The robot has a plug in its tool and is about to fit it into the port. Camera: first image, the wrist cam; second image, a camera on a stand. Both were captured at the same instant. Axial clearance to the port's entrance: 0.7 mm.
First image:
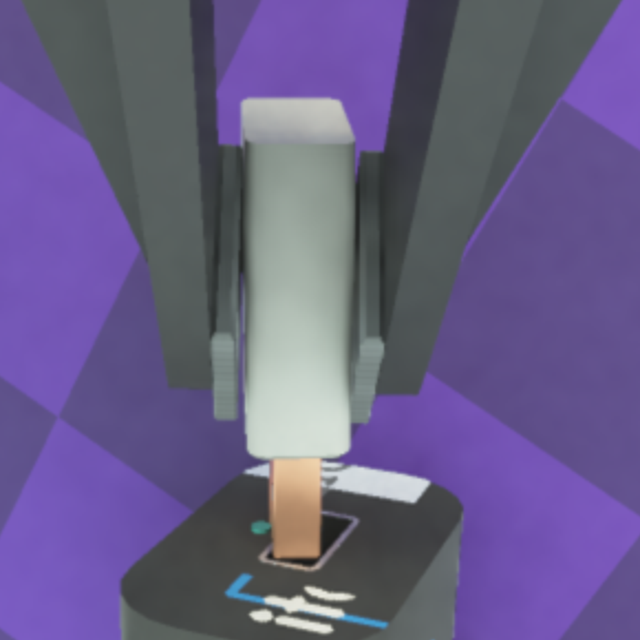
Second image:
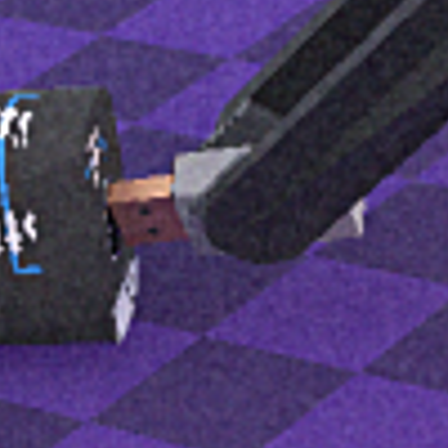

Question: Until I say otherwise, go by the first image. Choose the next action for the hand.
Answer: Tilt the plug's back end 5° farther from the camera, pivoting on its tip. Turn it 24° clockwise, as seen from its back end. Shift the plug 1.8 mm right and 0.8 mm closer to the camera. Then push it straight in.
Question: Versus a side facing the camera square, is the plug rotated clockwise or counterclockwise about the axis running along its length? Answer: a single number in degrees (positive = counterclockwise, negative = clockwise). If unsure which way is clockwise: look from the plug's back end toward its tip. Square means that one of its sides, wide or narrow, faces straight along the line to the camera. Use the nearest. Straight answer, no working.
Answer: 3
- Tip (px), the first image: (293, 528)
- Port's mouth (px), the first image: (310, 538)
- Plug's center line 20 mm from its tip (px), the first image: (294, 341)
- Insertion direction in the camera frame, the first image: [-0.05, 0.93, 0.35]
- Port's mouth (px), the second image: (111, 219)
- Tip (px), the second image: (117, 215)
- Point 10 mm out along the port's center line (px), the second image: (169, 217)
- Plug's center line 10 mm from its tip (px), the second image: (174, 208)
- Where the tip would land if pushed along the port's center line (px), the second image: (113, 215)
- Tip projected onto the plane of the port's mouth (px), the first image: (293, 535)
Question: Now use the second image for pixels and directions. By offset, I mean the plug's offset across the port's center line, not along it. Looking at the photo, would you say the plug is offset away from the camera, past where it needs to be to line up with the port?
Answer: Yes
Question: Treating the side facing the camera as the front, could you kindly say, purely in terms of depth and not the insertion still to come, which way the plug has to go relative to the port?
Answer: Toward the front
